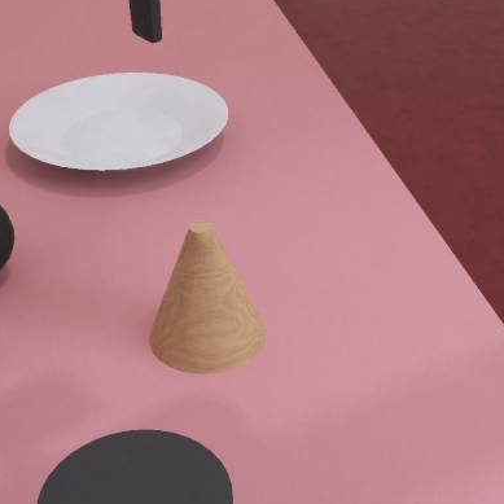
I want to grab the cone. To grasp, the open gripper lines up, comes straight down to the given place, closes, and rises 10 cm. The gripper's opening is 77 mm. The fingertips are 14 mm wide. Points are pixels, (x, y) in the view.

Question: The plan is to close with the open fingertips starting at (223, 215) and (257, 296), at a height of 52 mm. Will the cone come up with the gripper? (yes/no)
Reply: no
